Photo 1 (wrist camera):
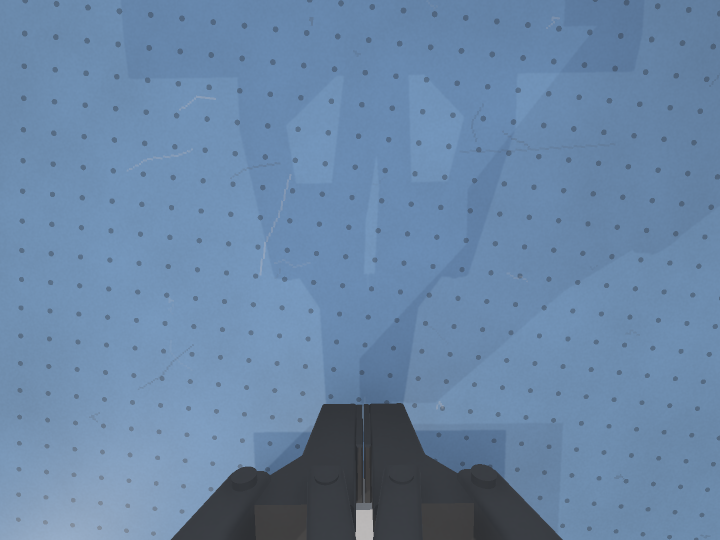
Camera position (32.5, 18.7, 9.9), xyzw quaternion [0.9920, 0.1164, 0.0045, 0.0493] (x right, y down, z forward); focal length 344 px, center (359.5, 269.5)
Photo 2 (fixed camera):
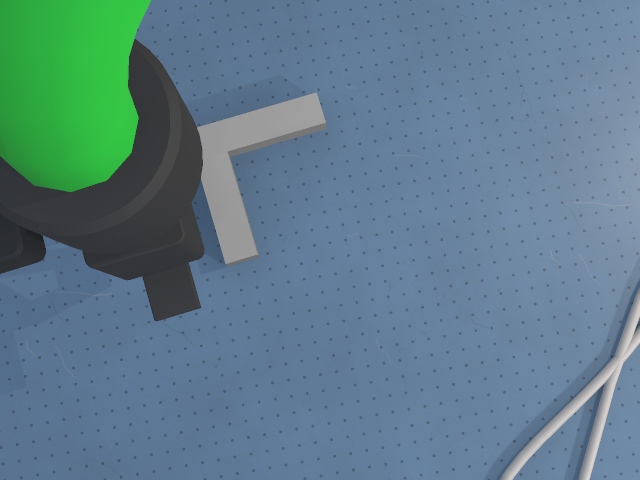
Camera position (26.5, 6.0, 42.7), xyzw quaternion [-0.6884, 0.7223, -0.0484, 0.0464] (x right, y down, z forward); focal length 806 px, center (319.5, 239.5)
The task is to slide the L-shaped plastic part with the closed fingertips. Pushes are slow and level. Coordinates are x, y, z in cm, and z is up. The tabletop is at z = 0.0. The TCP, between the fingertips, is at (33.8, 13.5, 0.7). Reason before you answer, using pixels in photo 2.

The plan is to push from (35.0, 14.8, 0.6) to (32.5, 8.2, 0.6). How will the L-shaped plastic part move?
Center of mass: (244, 164)
Path: (147, 196) to (272, 237)
Looking along the push, its line passes 3.2 cm right of the center of mass.
Pushing on the right turns it counterclockwise.
Answer: It slides, and turns counterclockwise by about 35° (seen from above).
